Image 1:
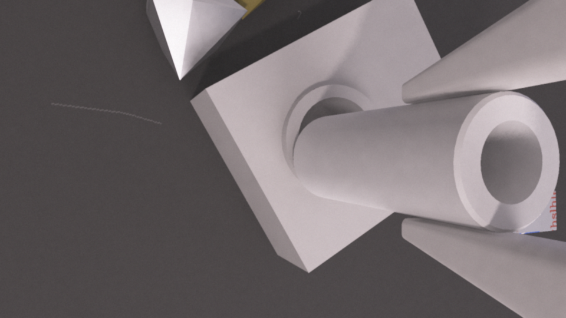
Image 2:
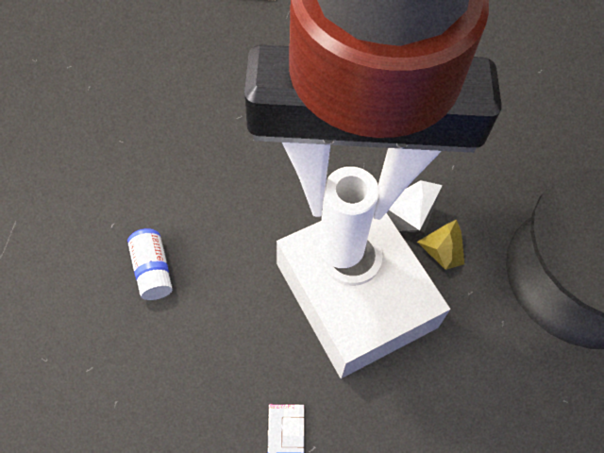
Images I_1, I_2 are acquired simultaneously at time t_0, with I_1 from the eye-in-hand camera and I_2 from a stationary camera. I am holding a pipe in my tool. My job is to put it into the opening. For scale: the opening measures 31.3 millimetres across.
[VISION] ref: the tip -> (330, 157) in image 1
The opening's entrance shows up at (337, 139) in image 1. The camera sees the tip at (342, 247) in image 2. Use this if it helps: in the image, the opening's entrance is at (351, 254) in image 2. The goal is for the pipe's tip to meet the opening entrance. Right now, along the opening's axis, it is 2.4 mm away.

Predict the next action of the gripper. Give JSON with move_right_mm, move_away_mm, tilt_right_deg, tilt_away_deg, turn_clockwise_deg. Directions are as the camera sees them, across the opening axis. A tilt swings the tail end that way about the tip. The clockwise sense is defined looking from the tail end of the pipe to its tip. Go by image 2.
{"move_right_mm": 7.3, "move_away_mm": -2.5, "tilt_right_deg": 1, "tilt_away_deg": 3, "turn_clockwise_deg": 0}
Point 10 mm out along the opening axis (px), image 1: (350, 137)
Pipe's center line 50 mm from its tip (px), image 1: (422, 159)
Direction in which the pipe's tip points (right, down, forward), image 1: [-0.38, -0.02, 0.92]
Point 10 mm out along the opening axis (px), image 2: (353, 247)
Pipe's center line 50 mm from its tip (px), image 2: (347, 212)
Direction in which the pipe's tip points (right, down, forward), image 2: [-0.01, 0.43, 0.90]
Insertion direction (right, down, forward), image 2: [-0.04, 0.48, 0.88]
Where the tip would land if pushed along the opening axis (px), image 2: (341, 248)
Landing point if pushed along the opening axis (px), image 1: (328, 157)
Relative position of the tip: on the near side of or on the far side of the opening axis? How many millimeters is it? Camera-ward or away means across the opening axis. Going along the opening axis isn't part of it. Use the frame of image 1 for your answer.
Near side, 4 mm
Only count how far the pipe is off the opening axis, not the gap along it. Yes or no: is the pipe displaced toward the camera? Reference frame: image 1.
Yes
